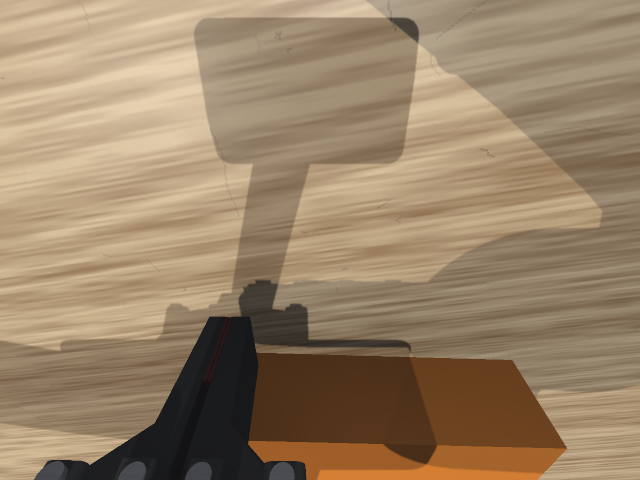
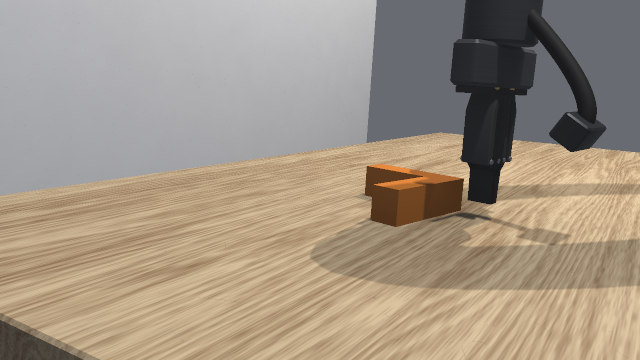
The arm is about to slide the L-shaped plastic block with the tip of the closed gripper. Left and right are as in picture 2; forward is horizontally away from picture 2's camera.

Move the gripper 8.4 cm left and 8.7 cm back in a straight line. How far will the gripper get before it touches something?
All the way
